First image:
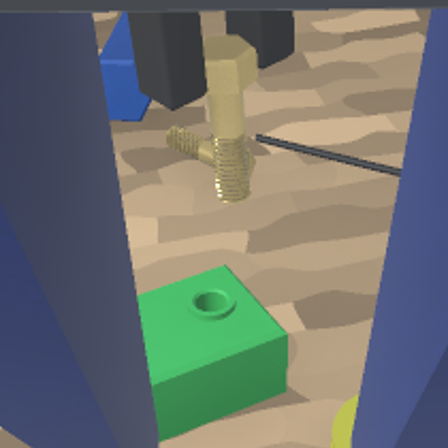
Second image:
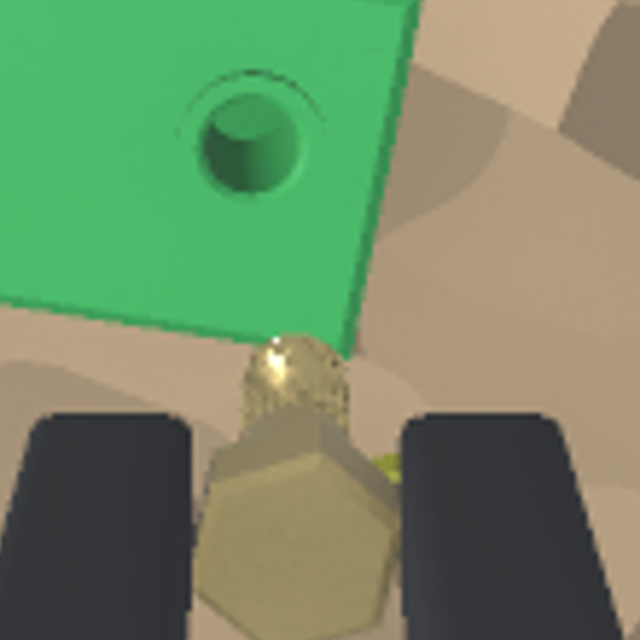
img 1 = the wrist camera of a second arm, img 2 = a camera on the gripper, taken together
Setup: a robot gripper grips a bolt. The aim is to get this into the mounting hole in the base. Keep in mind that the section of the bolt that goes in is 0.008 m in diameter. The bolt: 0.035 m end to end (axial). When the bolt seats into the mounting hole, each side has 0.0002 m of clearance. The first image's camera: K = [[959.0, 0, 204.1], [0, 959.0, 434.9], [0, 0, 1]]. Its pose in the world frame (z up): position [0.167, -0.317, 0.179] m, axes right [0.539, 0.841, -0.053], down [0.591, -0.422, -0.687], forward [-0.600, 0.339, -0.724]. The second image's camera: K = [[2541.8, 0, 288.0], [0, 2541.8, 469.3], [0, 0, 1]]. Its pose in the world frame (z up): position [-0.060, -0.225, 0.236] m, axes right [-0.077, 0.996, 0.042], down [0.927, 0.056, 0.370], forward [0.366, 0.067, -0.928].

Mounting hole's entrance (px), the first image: (210, 300)
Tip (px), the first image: (234, 195)
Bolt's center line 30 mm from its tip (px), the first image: (223, 71)
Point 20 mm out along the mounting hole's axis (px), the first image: (206, 236)
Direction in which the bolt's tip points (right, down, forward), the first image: [0.10, 0.68, 0.73]
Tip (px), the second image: (294, 381)
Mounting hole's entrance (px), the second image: (252, 148)
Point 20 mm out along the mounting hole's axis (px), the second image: (259, 212)
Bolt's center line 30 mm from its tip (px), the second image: (295, 530)
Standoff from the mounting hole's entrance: 35.1 mm
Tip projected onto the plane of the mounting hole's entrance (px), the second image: (277, 246)
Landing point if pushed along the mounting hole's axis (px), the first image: (238, 313)

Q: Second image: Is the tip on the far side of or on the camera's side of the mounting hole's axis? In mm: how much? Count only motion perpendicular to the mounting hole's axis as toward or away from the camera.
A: Far side, 9.0 mm

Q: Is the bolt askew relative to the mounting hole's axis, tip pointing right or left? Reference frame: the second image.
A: Right

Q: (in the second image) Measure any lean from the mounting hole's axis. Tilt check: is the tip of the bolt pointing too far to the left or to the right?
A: right
